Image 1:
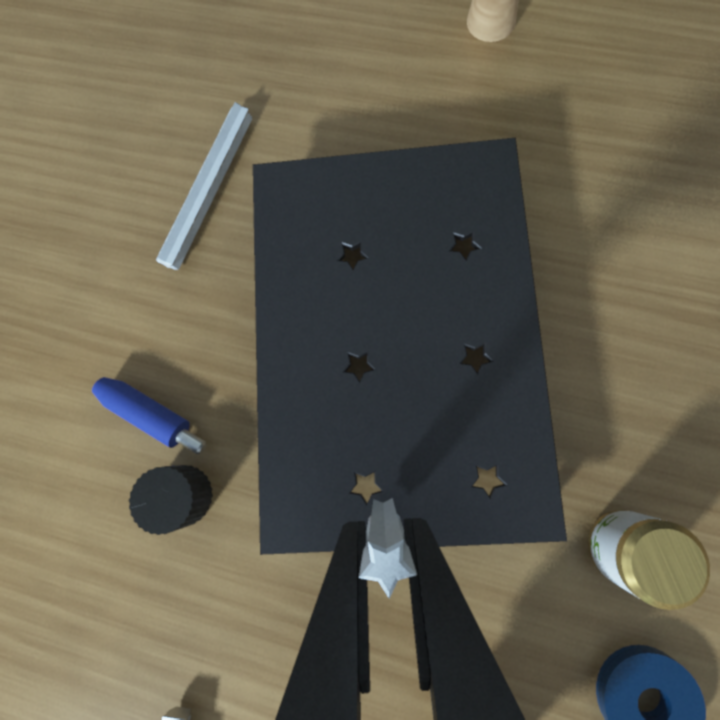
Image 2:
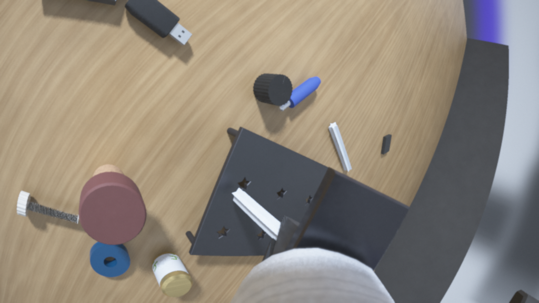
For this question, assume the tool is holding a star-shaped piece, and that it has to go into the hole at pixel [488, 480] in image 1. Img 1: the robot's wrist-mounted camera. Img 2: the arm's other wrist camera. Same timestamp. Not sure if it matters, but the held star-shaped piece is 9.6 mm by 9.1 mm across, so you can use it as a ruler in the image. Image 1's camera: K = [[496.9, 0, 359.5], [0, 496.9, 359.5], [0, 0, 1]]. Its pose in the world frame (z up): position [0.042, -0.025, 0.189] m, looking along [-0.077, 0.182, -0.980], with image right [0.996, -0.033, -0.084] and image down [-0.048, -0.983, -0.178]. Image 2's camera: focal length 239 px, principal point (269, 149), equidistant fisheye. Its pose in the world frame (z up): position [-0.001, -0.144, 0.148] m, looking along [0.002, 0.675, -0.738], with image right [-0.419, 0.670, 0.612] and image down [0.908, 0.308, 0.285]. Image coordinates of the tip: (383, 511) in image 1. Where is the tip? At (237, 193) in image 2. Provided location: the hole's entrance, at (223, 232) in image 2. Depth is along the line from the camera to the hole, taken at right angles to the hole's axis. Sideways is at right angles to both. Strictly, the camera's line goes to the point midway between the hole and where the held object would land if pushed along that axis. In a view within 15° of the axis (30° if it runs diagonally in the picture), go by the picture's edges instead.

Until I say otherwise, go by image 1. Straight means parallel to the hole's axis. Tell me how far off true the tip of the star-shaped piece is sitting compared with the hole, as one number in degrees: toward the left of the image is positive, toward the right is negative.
3°
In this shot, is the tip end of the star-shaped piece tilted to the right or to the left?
It's tilted to the left.
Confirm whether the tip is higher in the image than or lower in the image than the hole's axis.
lower
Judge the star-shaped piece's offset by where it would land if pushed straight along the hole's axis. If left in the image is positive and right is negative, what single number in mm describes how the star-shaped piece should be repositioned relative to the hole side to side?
-33.6 mm
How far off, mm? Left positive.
33.6 mm
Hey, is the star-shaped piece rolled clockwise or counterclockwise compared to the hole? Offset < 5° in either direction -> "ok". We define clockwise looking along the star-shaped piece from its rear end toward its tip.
ok
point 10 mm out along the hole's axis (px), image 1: (494, 482)
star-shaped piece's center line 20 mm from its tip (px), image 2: (253, 209)
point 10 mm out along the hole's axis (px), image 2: (230, 240)
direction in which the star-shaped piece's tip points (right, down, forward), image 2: [-0.59, -0.33, 0.74]
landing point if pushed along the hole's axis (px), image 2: (232, 189)
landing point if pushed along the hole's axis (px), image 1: (384, 509)
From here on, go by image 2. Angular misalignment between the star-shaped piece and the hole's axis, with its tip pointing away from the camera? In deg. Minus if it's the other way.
-1
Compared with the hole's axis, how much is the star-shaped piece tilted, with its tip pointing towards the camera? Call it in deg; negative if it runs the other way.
1
